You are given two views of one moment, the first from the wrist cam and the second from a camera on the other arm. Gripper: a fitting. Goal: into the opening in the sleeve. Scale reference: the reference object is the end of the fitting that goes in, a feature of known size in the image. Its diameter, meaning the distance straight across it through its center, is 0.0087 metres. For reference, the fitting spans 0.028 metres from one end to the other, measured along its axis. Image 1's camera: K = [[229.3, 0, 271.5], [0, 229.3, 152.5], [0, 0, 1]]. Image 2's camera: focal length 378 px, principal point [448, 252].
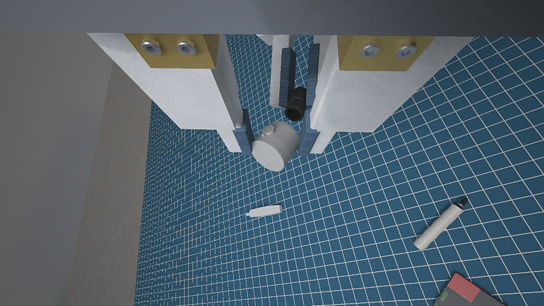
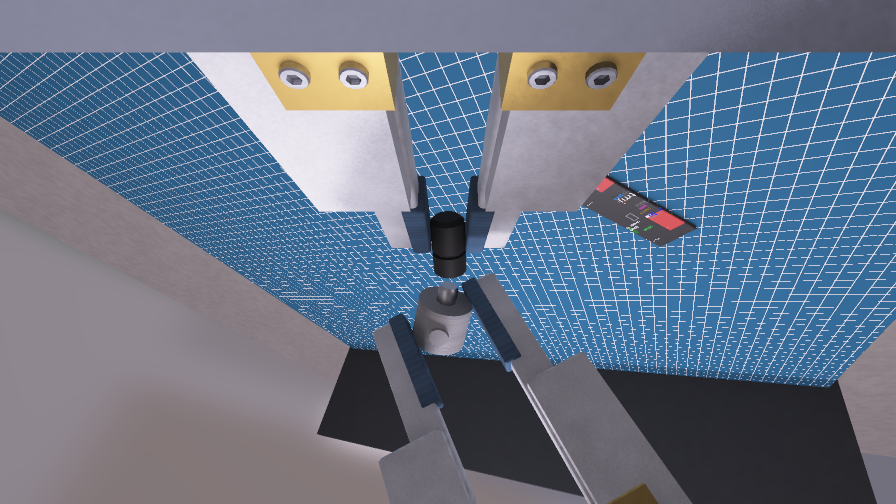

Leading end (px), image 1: [290, 129]
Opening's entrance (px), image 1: [293, 114]
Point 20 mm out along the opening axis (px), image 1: [286, 134]
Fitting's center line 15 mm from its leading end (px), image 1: [278, 143]
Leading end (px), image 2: [449, 285]
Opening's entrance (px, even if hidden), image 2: [450, 269]
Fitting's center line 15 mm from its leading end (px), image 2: [443, 314]
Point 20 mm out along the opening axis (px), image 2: [452, 308]
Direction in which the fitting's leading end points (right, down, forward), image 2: [0.19, -0.90, -0.39]
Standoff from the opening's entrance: 10.7 mm
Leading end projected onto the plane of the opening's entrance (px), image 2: [448, 264]
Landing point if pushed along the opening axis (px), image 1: [294, 118]

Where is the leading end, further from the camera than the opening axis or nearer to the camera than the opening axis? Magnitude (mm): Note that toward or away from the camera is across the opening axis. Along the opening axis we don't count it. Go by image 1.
Further, 4.1 mm

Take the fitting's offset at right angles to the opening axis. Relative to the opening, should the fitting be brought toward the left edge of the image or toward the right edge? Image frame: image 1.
It should be brought toward the left edge.

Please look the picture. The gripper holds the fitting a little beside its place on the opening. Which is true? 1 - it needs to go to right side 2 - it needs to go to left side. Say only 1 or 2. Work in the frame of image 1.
2
